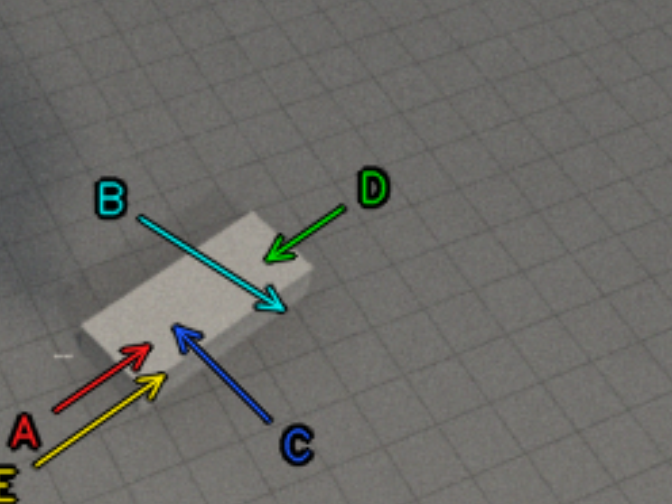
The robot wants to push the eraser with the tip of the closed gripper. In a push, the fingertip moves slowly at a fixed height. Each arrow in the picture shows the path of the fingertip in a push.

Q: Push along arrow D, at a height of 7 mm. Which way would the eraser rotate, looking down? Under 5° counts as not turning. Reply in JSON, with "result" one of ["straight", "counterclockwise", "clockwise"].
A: {"result": "straight"}

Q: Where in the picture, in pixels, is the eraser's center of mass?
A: (197, 309)

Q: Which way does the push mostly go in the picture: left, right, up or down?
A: left
